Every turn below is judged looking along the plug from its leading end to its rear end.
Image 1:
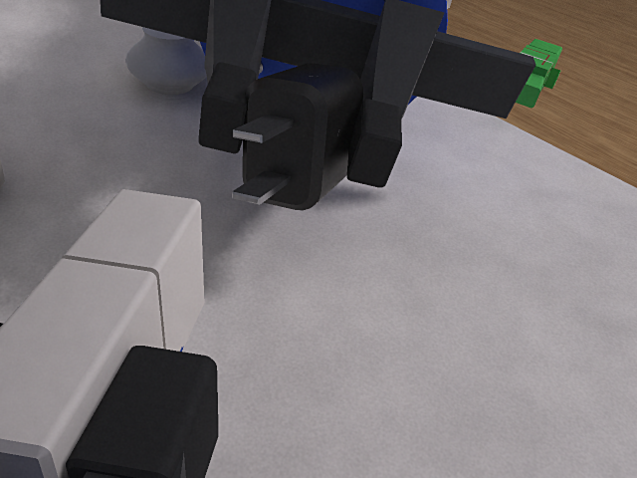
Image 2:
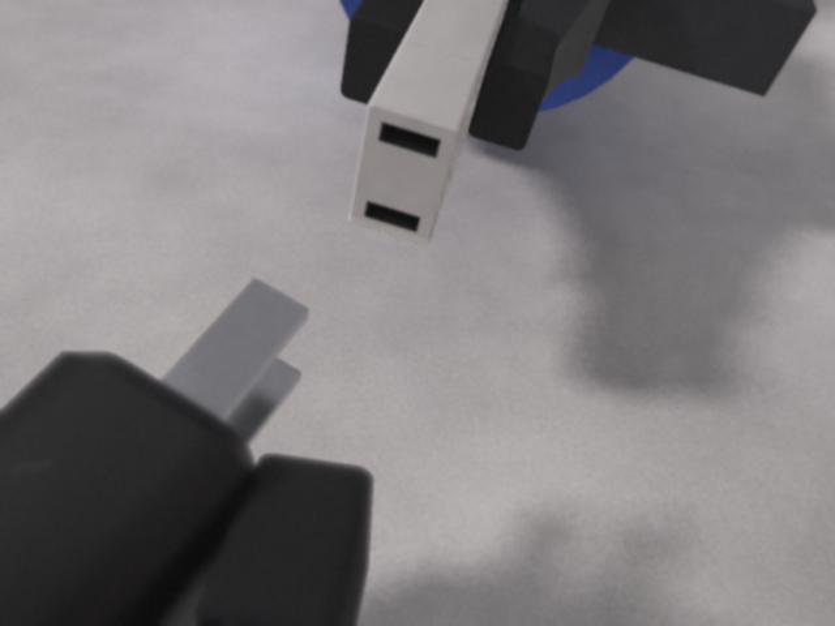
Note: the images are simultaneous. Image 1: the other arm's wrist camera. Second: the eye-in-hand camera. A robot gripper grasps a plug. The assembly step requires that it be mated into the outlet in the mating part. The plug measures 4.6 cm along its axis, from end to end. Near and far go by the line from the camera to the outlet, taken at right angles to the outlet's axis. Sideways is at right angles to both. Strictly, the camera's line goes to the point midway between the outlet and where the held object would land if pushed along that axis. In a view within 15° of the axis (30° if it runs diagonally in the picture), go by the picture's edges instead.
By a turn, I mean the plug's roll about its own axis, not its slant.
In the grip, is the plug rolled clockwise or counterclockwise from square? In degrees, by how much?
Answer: Counterclockwise, 10°
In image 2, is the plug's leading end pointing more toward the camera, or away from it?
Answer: Away
